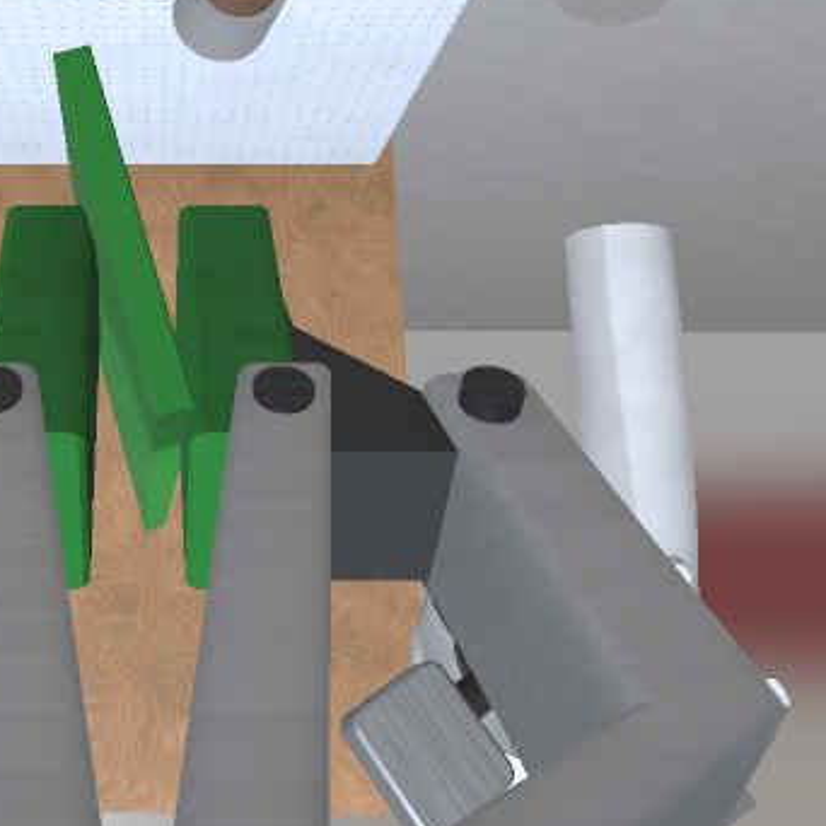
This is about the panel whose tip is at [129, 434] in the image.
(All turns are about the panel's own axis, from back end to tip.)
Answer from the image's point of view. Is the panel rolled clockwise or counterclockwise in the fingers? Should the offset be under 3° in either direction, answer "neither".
counterclockwise
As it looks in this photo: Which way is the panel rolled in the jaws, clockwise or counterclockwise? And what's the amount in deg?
15° counterclockwise
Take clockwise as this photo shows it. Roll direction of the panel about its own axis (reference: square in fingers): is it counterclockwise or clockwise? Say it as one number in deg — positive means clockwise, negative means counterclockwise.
-15
